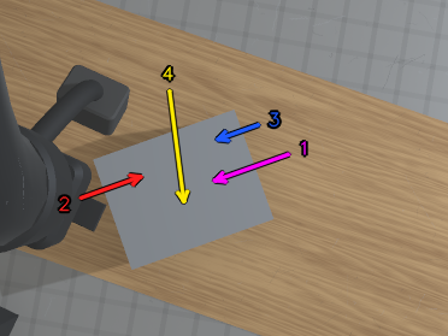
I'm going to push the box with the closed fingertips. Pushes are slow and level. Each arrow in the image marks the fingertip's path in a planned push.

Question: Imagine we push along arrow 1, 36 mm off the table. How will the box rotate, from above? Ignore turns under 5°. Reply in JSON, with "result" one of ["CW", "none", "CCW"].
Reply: {"result": "none"}
